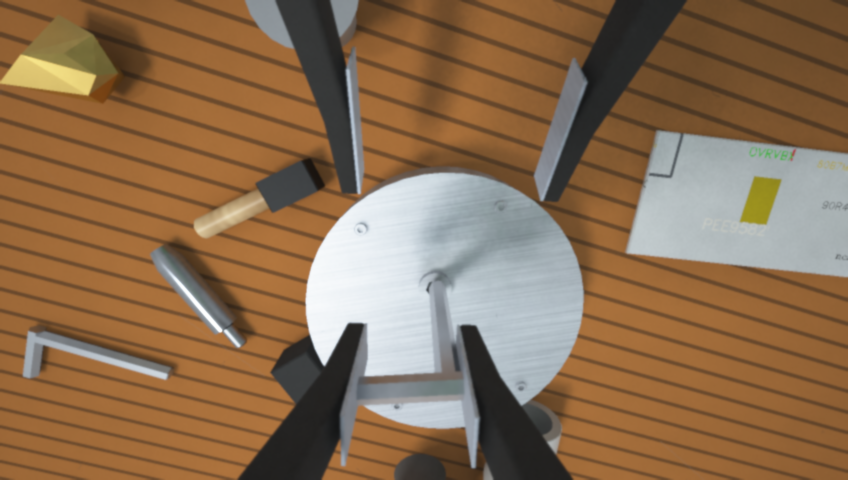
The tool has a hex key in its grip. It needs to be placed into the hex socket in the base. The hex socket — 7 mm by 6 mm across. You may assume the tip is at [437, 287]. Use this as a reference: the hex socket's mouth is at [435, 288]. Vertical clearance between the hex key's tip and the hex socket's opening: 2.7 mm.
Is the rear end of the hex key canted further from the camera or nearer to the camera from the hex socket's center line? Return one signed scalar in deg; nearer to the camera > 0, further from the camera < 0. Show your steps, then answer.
If it were straight, the hex key would be seen about 22° from end-on
It's seen about 22° from end-on
Its rear end leans 22 - 22 = 0°
=> 0
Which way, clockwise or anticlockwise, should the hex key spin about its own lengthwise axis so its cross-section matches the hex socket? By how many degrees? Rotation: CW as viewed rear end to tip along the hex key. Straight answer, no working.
anticlockwise, 6 degrees
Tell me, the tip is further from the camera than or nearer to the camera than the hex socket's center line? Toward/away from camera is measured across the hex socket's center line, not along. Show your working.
Tip at [437, 287], hex socket at [435, 288]
Gap along the axis ≈ 2.7 mm
Pushed straight in, it lands at [436, 284]
Its miss has a component of 3.8 px nearer to the camera
Scale that way ≈ 2.57 px/mm
Offset = 3.8 / 2.57 = 1.5 mm
=> nearer
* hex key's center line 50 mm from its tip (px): [447, 366]
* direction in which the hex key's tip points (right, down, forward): [-0.02, -0.27, 0.96]
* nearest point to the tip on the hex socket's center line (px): [435, 291]
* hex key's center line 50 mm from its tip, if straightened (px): [447, 366]
